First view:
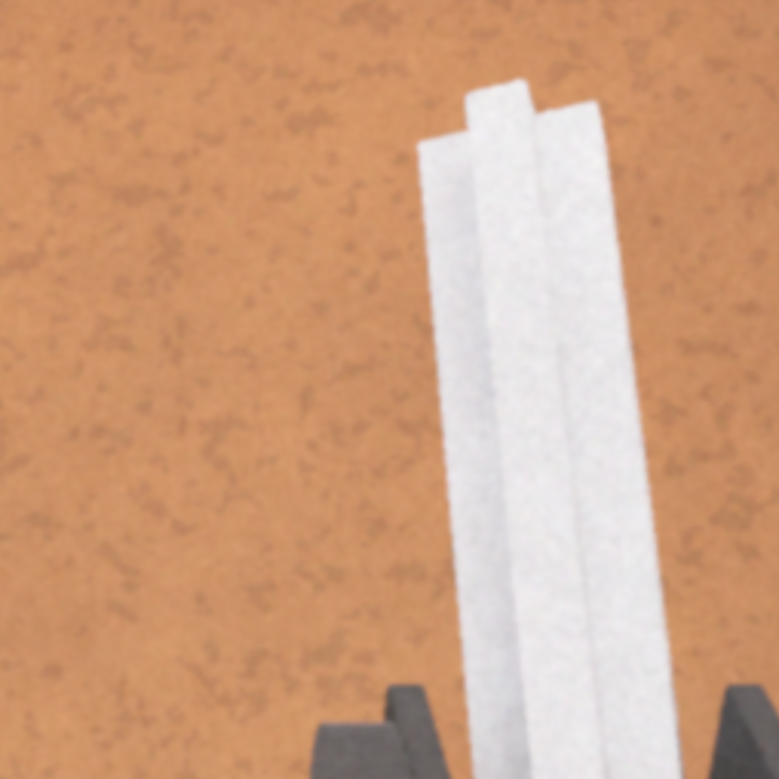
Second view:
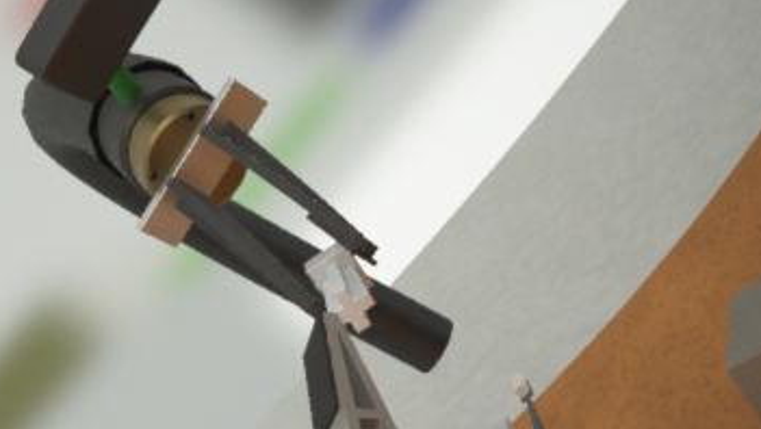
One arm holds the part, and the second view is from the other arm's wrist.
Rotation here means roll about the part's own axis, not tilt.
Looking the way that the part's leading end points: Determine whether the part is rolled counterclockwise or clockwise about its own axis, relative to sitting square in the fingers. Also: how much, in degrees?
21° counterclockwise
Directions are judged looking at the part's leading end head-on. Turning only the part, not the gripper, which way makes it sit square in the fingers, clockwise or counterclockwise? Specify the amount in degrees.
21° counterclockwise
